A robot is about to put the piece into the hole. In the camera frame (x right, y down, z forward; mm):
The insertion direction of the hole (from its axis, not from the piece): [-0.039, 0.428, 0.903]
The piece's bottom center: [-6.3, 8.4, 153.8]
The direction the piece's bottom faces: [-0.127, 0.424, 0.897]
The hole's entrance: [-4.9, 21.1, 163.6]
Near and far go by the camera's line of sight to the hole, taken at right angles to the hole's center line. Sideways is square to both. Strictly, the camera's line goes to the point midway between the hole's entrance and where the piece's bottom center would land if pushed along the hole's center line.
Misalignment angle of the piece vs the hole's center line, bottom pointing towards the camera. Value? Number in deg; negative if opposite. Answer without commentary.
0
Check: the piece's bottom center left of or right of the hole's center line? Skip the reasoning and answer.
Left
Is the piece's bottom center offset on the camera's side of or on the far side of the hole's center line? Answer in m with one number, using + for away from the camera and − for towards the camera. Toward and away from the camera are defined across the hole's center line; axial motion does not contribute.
0.007
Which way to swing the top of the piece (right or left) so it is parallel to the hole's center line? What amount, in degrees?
Left, 5 degrees
